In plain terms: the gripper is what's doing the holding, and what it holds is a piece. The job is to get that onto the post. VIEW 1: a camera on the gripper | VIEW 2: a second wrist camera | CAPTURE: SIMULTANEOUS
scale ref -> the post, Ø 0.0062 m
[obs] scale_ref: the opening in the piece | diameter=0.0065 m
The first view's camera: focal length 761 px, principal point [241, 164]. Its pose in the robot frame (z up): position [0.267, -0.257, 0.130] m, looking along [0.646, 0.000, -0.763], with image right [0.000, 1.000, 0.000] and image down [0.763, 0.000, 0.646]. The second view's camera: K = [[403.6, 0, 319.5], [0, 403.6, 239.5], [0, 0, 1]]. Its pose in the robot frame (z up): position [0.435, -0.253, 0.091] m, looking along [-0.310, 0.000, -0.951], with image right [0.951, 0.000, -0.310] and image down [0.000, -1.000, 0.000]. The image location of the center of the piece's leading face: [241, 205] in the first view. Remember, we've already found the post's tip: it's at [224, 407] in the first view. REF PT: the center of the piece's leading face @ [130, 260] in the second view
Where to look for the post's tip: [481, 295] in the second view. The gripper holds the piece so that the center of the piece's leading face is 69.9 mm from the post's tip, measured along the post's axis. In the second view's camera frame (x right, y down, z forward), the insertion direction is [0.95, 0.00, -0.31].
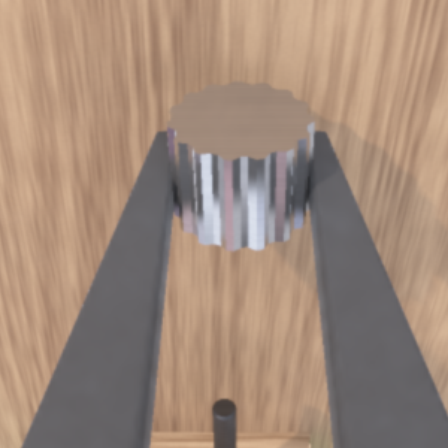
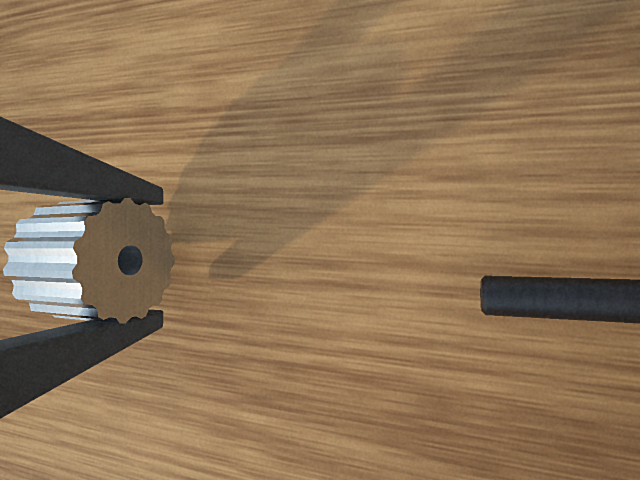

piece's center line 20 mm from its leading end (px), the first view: [240, 119]
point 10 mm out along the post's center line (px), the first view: [223, 385]
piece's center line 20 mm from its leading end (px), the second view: [66, 259]
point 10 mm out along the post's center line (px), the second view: [416, 292]
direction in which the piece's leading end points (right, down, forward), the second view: [0.92, -0.01, -0.38]
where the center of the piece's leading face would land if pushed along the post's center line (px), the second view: [480, 267]
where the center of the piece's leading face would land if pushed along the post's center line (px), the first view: [241, 404]
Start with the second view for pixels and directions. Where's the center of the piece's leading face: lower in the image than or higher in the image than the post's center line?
higher
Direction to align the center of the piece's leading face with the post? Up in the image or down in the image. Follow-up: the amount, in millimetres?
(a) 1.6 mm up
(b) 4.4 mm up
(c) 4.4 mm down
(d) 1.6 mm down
c
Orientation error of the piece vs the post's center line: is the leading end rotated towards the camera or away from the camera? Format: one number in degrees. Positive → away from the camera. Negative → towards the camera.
-4.4
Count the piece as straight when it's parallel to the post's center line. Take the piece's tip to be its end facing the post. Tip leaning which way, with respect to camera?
Toward the camera.
